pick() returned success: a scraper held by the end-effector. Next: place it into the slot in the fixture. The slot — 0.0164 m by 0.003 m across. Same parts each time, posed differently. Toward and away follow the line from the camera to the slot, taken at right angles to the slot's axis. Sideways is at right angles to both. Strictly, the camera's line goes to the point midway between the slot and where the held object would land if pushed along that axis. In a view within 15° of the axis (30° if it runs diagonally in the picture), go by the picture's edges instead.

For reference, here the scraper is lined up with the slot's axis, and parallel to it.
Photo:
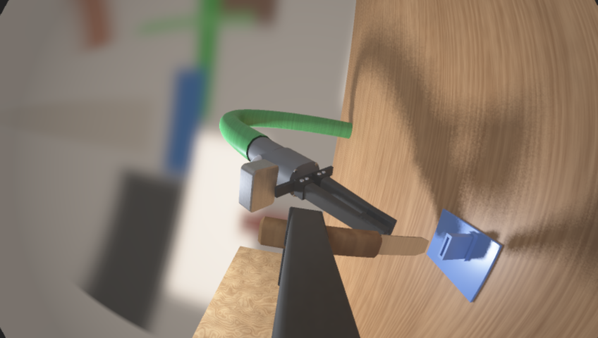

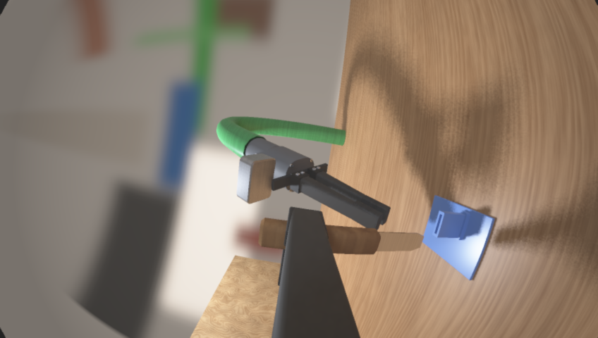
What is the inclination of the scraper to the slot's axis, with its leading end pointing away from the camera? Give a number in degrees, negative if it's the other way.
+3

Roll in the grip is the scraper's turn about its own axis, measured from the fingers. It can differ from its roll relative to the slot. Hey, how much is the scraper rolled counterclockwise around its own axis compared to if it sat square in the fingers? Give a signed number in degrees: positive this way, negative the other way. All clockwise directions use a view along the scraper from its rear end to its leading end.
0

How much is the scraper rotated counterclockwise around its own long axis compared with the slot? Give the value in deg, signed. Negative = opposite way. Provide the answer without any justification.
-4
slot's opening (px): [438, 224]
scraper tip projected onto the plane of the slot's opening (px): [436, 242]

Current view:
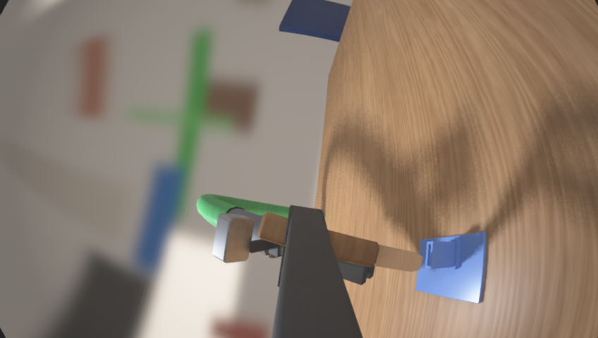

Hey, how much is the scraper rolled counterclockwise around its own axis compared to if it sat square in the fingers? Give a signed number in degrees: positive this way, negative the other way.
+29

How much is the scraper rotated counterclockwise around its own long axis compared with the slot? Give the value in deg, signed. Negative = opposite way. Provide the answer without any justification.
-2
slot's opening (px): [429, 255]
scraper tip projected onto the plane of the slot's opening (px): [427, 263]

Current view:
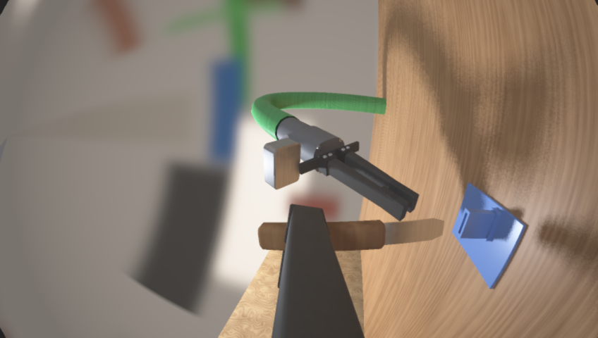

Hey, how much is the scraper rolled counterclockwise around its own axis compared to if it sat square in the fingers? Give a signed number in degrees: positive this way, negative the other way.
+2

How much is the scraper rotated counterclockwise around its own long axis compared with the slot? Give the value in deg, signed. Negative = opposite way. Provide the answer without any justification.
+9
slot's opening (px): [462, 223]
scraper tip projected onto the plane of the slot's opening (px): [467, 228]
